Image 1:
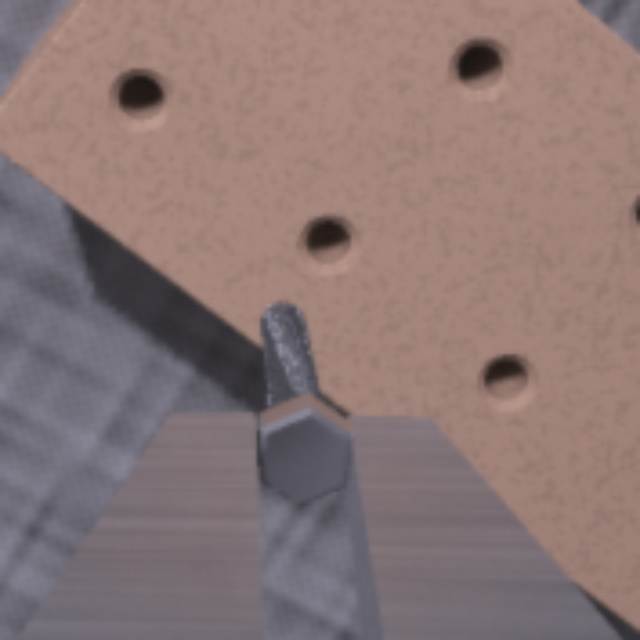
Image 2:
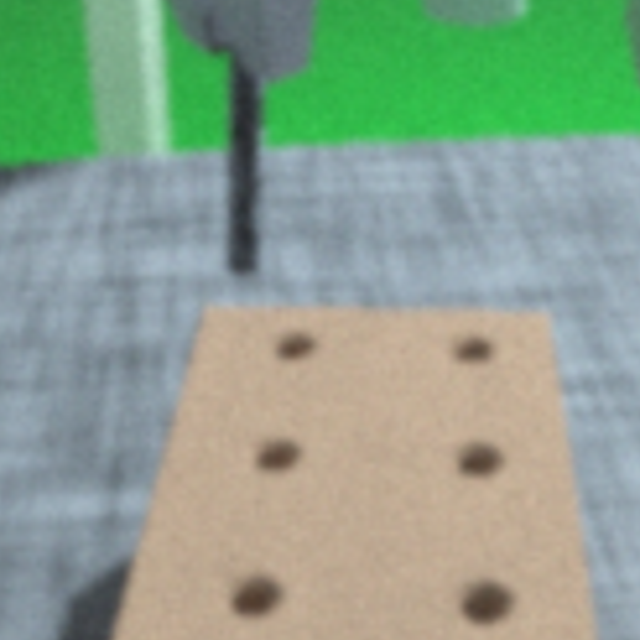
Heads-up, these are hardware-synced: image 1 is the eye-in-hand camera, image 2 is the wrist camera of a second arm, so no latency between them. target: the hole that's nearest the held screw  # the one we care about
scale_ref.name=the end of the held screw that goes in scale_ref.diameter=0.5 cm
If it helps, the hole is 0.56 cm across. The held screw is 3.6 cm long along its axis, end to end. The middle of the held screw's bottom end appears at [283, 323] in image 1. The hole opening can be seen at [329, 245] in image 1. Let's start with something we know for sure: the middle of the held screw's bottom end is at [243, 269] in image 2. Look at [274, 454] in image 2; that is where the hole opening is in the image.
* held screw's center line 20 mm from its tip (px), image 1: [293, 390]
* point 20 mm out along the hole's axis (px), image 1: [341, 304]
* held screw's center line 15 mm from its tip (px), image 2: [244, 165]
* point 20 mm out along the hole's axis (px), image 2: [269, 333]
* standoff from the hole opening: 27 mm
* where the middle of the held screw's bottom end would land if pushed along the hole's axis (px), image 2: [251, 431]
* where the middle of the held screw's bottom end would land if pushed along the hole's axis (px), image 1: [274, 242]
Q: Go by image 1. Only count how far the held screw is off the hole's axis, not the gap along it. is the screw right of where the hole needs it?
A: no
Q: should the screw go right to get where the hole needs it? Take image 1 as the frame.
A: yes
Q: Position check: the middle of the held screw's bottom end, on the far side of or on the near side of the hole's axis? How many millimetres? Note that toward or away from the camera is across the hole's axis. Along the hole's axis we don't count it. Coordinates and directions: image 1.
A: 2 mm to the near side
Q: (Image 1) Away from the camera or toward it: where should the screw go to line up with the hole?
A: Away from it
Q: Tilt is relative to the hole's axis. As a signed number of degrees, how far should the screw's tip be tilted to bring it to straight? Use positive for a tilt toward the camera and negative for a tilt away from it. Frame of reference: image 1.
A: +3.6°
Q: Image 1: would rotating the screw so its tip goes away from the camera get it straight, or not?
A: no
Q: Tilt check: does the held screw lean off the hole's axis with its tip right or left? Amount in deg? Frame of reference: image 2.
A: 3.5 deg left
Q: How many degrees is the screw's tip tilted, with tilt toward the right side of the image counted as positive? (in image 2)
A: -3.5°
